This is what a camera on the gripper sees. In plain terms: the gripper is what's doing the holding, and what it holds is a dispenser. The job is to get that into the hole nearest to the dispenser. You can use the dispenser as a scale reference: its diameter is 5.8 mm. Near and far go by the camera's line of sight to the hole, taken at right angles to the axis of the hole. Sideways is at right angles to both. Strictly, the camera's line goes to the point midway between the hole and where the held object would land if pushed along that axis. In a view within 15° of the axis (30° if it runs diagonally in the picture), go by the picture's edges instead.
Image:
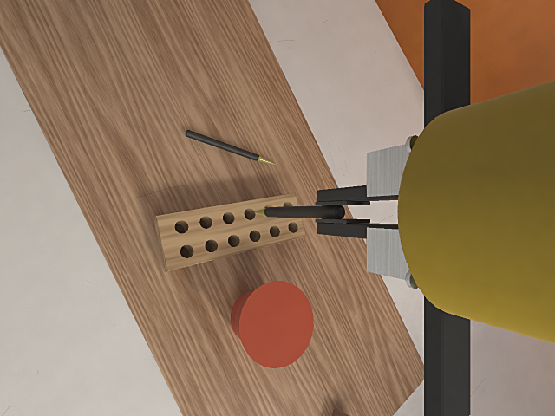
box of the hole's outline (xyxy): [222, 212, 234, 224]
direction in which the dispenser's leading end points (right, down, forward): [-0.49, 0.00, 0.87]
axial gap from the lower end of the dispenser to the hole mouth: 42.4 mm
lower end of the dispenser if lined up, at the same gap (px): [248, 206]
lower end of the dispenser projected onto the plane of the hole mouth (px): [234, 222]

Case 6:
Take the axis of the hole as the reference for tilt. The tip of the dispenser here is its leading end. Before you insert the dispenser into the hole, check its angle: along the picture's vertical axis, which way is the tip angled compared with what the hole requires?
Up

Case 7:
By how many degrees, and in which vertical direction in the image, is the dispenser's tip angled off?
11.5° up

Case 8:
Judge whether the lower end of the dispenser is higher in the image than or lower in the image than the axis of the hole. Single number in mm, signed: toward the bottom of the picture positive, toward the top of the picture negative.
5.4

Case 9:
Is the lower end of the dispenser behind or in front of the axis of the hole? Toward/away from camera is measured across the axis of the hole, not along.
behind
